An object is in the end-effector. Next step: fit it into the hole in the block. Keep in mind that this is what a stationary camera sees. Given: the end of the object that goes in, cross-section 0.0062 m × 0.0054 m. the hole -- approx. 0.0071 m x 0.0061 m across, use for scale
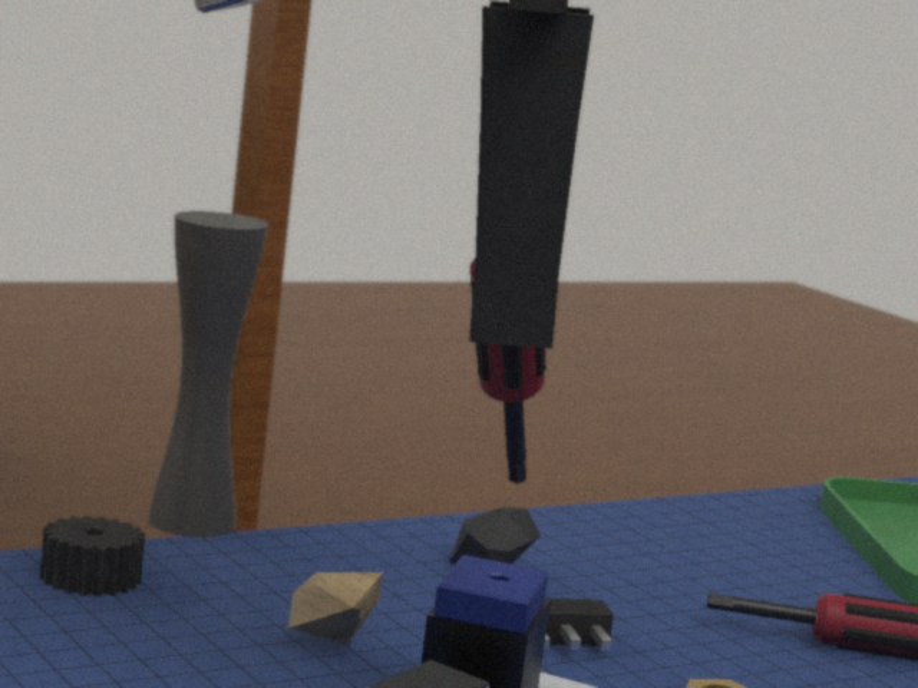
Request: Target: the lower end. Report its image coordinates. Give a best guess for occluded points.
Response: (517, 477)

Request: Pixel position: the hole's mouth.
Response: (499, 576)

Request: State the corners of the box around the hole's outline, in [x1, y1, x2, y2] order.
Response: [489, 573, 509, 580]

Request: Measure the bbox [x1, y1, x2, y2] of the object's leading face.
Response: [508, 470, 526, 484]

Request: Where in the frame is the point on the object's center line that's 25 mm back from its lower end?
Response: (514, 424)

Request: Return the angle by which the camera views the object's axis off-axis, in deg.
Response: 41

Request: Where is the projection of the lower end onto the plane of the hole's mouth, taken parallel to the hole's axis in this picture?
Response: (504, 577)

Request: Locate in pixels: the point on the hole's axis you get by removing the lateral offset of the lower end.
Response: (512, 476)

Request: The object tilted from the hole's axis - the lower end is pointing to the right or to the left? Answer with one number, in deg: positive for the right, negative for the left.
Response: 7

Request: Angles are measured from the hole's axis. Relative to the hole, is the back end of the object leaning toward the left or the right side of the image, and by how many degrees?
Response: Toward the left side, 7 degrees

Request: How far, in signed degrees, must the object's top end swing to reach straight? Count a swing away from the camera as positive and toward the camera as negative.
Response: +33°

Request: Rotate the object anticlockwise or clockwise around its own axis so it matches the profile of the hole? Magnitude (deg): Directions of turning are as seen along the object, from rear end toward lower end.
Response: Can't tell exactly from this view: probably between 15° clockwise and 19° anticlockwise. A closer look or another angle would help.

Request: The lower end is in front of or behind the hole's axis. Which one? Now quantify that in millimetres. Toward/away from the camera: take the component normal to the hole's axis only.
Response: 0 mm

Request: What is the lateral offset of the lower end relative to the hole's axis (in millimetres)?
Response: 2
